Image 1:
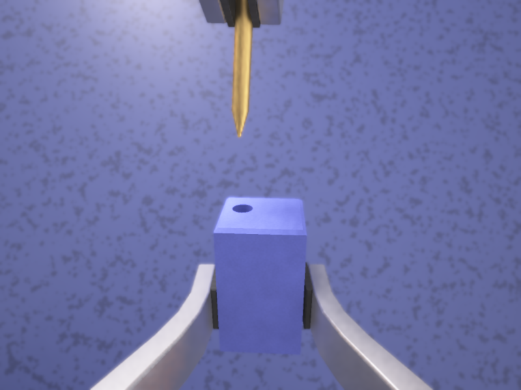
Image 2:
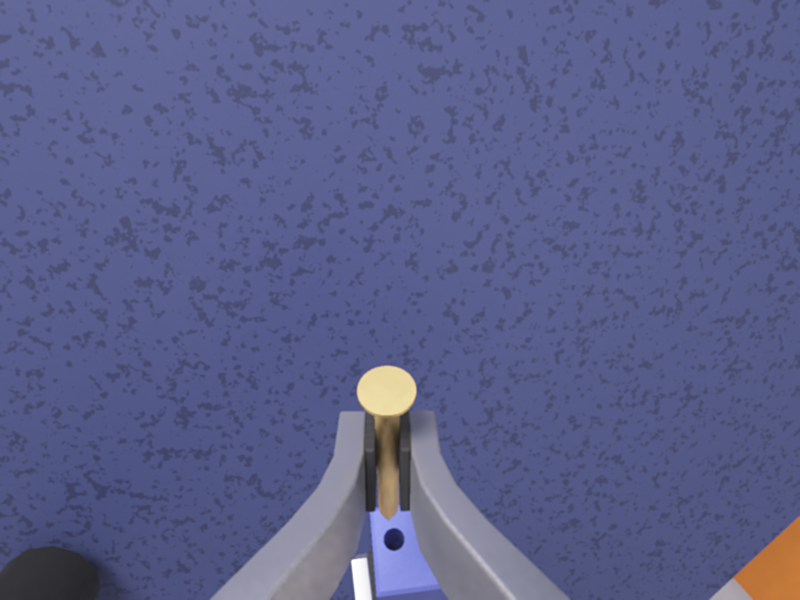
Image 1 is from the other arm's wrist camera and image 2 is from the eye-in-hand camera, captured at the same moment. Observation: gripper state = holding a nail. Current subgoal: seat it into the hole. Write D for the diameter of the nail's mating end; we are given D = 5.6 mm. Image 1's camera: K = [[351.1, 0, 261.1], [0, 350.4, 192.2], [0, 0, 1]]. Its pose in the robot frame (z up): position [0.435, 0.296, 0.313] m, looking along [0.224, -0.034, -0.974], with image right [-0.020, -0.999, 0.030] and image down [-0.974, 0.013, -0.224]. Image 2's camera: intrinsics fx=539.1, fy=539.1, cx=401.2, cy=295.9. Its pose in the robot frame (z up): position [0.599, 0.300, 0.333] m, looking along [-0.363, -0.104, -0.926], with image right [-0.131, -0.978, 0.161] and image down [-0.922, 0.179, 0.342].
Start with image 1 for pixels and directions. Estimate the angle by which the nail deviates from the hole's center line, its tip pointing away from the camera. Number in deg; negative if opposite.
-9
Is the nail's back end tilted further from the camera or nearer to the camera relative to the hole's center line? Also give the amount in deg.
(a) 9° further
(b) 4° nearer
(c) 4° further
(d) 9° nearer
a
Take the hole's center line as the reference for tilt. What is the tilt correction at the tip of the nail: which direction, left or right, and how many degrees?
Right, 4°
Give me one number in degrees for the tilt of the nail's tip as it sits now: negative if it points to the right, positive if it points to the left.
+4°
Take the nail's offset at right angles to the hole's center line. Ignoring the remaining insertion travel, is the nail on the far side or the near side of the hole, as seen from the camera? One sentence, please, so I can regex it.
It is on the far side.
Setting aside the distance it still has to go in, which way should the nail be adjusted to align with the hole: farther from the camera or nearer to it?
Nearer
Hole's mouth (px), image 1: [242, 208]
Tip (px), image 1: [239, 137]
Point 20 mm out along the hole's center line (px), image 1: [241, 153]
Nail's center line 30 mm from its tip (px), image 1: [243, 39]
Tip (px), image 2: [388, 519]
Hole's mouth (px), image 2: [393, 539]
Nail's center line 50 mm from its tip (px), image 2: [387, 433]
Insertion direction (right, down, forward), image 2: [0.02, 0.57, 0.82]
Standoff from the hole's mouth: 25.0 mm
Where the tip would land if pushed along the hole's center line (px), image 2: [391, 536]
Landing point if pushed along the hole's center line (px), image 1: [240, 207]
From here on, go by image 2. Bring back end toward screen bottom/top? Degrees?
Toward screen bottom, 10°
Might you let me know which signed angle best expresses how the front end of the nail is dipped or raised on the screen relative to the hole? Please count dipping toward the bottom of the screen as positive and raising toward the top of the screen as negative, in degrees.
+10°
